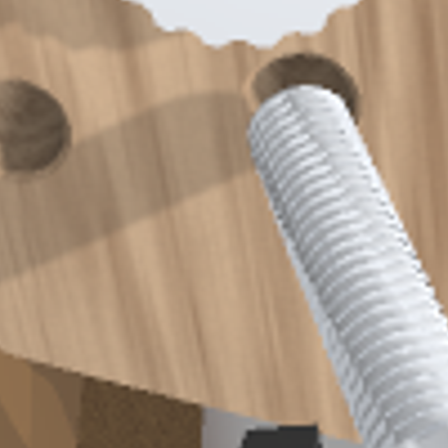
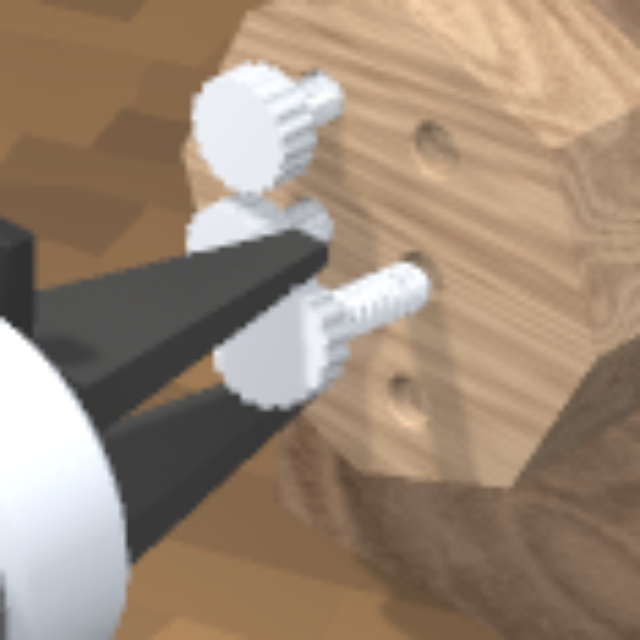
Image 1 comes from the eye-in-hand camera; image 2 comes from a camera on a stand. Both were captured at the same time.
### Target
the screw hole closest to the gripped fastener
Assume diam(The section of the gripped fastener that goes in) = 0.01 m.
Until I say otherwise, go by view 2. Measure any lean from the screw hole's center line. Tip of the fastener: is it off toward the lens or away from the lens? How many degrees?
Away from the lens, 20°

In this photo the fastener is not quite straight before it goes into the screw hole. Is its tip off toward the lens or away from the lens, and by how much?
Away from the lens, 20°

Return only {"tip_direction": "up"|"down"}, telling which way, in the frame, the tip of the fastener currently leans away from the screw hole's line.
{"tip_direction": "down"}

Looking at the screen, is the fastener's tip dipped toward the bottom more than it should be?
Yes
